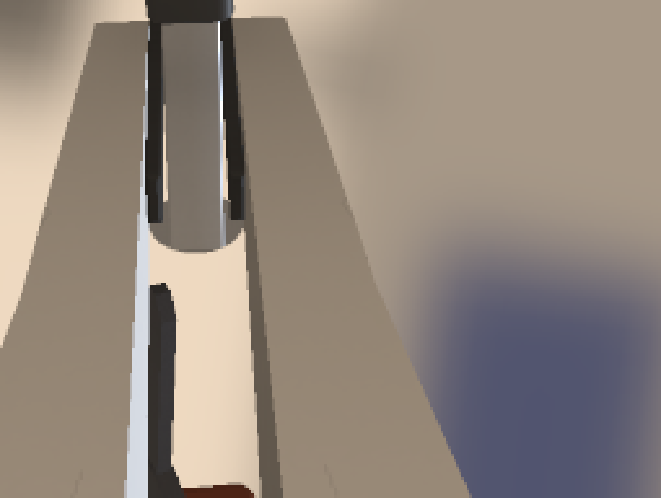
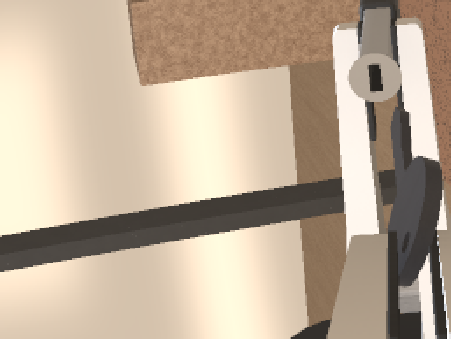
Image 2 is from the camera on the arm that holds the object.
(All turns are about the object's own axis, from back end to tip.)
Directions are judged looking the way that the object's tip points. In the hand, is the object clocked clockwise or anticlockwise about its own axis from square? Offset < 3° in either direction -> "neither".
clockwise
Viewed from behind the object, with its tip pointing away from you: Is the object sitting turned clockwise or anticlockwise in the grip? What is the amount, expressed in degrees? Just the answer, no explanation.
clockwise, 22°
